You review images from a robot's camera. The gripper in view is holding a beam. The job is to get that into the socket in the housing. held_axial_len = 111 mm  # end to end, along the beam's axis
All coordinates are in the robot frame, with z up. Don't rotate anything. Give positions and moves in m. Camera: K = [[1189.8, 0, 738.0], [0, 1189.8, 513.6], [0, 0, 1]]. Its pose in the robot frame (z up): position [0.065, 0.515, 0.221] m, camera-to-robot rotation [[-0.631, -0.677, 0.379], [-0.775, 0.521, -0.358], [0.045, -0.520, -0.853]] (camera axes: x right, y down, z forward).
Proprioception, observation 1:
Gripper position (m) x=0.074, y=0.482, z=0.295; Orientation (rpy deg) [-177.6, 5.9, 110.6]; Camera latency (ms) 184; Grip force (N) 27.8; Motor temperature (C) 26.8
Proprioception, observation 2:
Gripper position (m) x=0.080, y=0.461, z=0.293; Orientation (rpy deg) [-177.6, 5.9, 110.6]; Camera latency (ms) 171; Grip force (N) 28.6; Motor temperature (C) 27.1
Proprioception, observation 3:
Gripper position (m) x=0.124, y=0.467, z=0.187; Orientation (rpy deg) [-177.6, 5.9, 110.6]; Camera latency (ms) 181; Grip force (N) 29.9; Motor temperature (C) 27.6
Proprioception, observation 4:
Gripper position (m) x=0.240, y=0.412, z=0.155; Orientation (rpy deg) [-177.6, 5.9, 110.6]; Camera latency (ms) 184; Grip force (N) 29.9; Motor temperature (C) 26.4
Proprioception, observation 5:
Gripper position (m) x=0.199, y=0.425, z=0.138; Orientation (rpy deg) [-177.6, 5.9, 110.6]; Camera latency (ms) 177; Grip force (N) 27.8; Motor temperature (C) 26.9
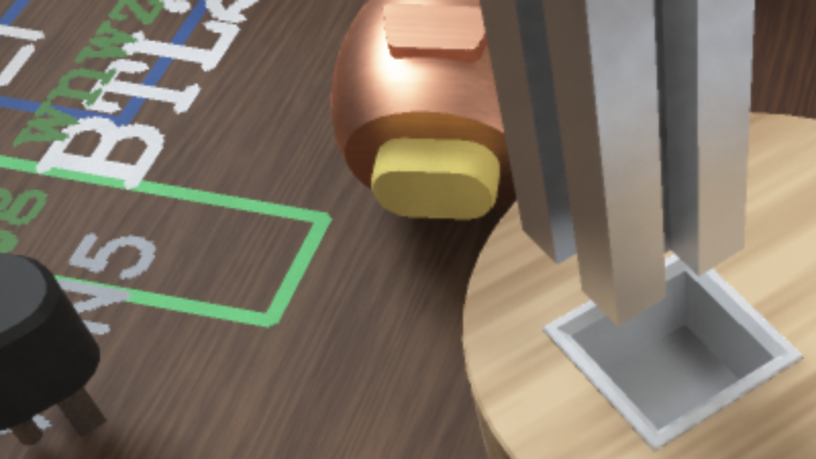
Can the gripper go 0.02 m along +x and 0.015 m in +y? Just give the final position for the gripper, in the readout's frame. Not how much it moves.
x=0.219, y=0.440, z=0.138

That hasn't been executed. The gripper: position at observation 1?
x=0.074, y=0.482, z=0.295
